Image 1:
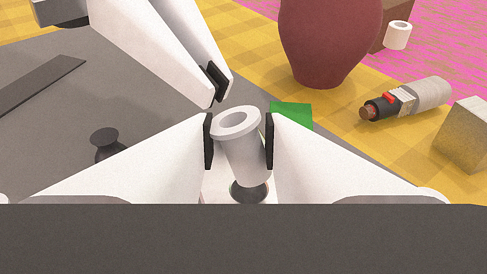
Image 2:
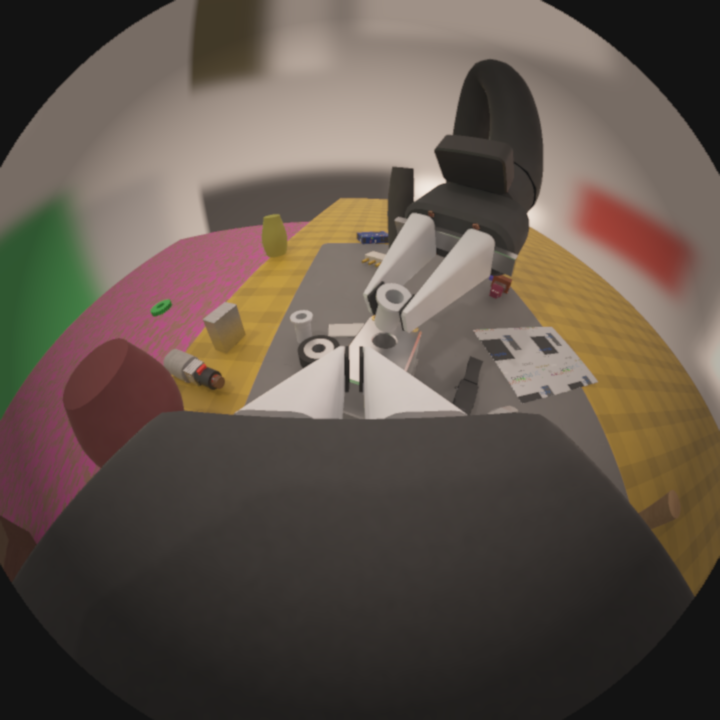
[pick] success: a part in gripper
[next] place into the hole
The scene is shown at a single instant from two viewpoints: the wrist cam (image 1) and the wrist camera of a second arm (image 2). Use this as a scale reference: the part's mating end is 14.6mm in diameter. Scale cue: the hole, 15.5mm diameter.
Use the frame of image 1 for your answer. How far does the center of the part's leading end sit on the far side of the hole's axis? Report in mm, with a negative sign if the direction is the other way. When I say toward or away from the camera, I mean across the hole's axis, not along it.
-2.4
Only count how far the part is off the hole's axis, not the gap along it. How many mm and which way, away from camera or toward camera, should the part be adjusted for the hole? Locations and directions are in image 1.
2.4 mm away from the camera.
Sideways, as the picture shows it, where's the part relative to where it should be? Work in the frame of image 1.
Too far right
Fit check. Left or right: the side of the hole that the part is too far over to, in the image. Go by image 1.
Right
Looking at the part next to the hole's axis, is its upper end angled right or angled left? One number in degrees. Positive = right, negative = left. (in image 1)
-18
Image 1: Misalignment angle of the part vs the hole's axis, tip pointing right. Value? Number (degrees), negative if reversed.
+18
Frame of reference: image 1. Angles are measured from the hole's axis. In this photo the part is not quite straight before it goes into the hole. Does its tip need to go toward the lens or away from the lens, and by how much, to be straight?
Away from the lens, 11°
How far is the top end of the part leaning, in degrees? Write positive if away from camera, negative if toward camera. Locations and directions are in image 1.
+11°
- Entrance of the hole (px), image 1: (248, 188)
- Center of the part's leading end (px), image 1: (254, 174)
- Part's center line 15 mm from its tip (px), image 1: (242, 143)
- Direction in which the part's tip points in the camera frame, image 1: [0.31, 0.81, 0.49]
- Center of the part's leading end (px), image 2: (385, 322)
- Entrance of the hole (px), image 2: (384, 340)
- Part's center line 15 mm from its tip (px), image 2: (390, 308)
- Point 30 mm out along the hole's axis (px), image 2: (388, 299)
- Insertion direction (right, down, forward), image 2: [-0.01, 0.71, 0.70]
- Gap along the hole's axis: 11.8 mm
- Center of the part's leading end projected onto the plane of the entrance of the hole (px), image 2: (384, 337)
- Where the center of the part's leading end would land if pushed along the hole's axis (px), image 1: (253, 192)
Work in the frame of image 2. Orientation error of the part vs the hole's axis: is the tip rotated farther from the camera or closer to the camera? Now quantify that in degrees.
20° farther
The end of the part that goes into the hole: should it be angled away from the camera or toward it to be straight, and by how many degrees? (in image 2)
Toward the camera, 20°
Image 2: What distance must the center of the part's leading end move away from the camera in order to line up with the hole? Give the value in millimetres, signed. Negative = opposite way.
-3.1
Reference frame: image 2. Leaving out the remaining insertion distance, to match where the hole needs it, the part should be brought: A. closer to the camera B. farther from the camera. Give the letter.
A
